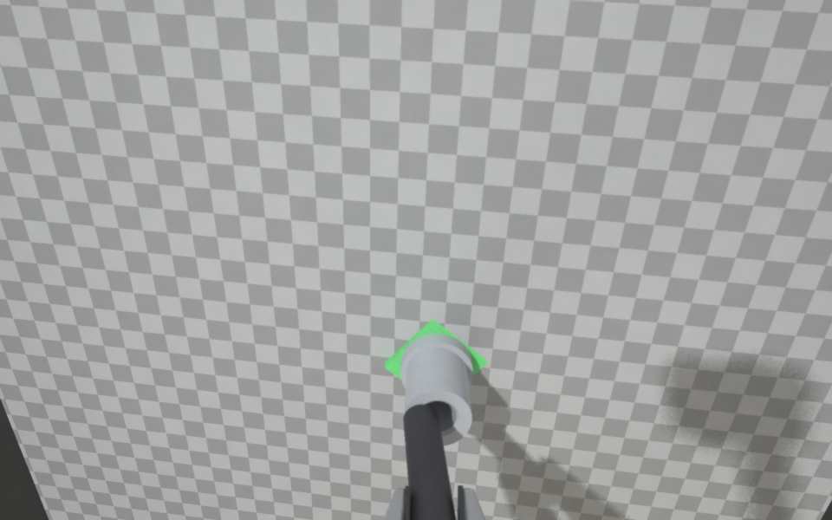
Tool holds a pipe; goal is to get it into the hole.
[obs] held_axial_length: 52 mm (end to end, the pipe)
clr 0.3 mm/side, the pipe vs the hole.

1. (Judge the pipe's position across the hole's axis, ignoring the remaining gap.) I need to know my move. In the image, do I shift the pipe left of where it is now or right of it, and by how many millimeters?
Right of it, 5 mm

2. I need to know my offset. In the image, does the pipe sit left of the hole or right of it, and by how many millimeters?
Left of it, 5 mm

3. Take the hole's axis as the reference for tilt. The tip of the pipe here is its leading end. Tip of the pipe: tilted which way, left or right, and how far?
5.1° to the left

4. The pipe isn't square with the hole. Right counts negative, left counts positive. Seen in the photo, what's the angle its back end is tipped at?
-5.1°

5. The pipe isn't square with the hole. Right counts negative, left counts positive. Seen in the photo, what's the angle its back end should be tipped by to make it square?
5.1°
